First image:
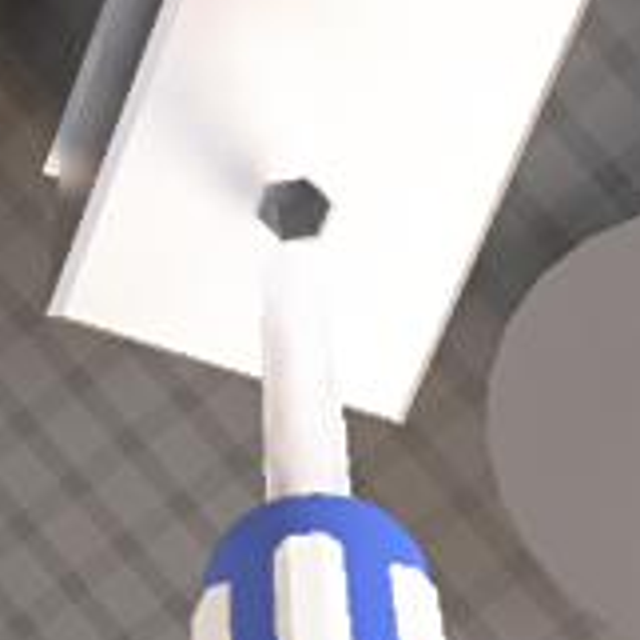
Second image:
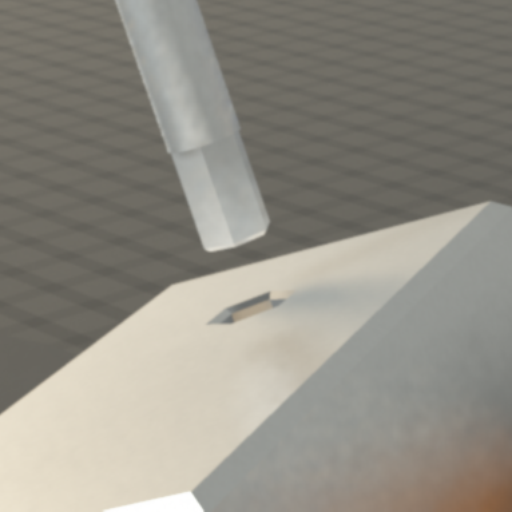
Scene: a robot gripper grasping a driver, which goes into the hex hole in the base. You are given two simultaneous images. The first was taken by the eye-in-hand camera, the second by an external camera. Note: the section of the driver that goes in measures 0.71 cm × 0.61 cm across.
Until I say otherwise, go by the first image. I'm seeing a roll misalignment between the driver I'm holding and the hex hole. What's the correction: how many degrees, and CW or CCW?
19° CW
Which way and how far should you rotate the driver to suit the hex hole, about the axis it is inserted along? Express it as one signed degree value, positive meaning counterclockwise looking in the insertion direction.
-19°
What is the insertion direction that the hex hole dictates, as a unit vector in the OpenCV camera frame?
[0.00, -0.34, 0.94]
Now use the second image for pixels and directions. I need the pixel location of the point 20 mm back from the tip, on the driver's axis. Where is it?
(169, 39)
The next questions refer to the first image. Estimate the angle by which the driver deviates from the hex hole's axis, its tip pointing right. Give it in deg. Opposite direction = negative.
+1
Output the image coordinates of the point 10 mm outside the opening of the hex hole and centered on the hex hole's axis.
(300, 259)
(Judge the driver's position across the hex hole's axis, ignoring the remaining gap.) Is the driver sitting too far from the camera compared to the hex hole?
Yes
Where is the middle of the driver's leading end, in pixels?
(292, 272)
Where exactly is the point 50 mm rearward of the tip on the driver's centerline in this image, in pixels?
(313, 568)
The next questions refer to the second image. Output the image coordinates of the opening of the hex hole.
(251, 307)
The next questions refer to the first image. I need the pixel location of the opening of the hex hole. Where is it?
(294, 212)
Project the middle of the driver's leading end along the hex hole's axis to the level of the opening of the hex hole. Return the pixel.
(288, 244)
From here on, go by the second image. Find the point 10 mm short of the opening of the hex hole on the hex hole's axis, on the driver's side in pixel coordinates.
(214, 207)
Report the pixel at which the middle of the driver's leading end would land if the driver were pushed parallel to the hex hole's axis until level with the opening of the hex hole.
(259, 296)
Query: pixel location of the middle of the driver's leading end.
(238, 239)
